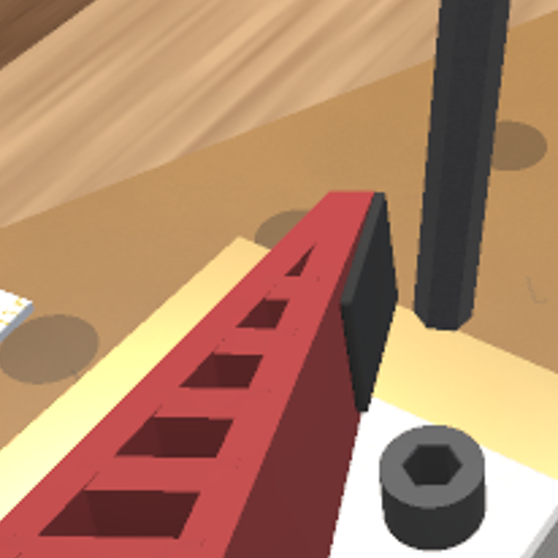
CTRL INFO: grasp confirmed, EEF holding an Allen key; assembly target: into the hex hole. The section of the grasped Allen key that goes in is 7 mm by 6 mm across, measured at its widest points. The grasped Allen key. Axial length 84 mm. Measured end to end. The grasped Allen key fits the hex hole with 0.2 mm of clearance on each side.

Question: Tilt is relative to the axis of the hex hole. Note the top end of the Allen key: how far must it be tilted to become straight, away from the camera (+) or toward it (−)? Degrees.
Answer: -5°

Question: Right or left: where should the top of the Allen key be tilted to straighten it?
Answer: left

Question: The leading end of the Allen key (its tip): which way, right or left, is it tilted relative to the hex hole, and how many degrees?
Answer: Left, 6°

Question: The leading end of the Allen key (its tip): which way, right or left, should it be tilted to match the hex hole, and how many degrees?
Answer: Right, 6°

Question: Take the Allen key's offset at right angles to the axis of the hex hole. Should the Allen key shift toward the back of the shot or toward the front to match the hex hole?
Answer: Toward the front

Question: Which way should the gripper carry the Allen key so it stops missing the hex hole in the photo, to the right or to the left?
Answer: It should carry it to the left.
